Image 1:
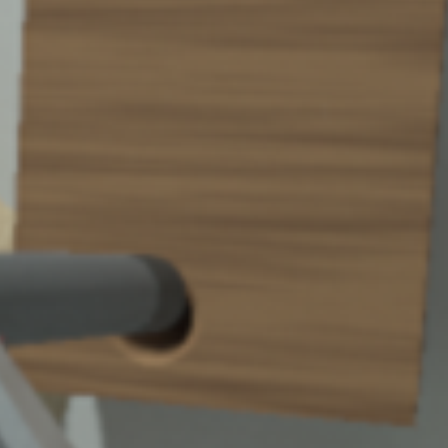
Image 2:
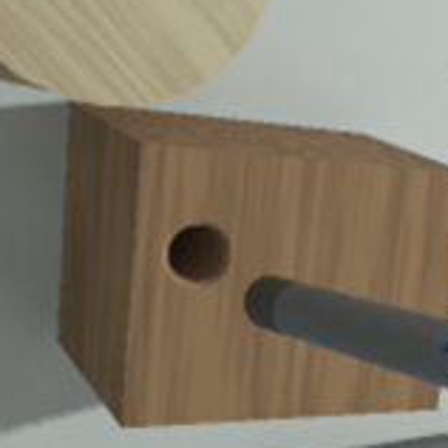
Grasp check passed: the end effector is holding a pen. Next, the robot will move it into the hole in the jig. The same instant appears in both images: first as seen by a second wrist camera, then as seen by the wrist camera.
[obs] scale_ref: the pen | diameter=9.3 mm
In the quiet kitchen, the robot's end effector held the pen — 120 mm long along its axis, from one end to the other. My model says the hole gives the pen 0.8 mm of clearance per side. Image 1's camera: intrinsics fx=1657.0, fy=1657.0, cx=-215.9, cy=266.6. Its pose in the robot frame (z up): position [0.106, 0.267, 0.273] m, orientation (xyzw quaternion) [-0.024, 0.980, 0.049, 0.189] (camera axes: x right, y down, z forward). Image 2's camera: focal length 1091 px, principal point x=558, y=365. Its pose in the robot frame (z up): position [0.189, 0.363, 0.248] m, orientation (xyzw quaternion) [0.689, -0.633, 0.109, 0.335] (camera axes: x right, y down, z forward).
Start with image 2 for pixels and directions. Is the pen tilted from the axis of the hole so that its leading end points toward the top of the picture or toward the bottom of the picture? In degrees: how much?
8° down
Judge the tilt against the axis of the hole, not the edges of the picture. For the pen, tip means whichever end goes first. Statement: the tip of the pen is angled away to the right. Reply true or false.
false
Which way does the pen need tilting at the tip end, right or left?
Right
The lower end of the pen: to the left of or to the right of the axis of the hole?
Right
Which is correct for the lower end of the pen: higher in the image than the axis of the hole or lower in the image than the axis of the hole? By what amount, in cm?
0.40 cm lower
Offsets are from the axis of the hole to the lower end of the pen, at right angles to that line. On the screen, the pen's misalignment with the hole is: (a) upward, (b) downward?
(b) downward
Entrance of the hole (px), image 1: x=152, y=317
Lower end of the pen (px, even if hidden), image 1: x=150, y=293
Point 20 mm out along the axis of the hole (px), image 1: x=124, y=336
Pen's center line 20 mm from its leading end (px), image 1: x=93, y=295
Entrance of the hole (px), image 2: x=198, y=254
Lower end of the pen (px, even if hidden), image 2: x=266, y=301
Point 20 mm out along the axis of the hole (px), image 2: x=236, y=284
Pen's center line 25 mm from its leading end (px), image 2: x=338, y=322
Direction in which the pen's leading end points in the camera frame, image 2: [-0.65, -0.17, 0.74]
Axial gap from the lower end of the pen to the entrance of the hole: 2.01 cm
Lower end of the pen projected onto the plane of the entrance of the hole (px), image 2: x=226, y=271
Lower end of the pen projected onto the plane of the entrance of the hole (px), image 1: x=176, y=277
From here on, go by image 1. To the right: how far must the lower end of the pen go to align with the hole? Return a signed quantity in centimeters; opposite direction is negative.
-0.31
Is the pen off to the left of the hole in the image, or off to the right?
It's off to the right.
